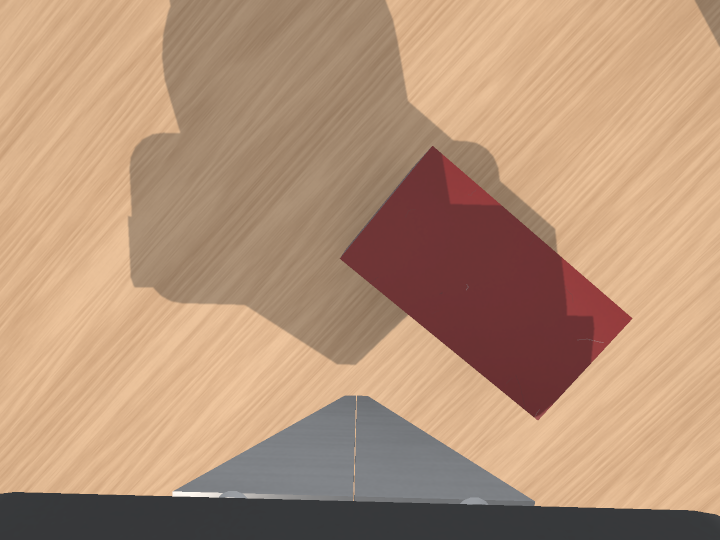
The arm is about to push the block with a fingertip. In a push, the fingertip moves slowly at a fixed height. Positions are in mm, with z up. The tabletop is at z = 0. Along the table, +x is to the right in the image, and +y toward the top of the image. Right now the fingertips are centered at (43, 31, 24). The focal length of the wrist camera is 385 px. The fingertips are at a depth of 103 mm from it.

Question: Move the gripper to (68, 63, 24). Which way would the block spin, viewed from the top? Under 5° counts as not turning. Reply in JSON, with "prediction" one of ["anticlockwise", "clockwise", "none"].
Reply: {"prediction": "none"}

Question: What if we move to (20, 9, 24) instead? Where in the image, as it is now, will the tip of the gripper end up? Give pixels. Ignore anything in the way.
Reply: (273, 499)

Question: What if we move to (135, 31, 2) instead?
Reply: (640, 387)
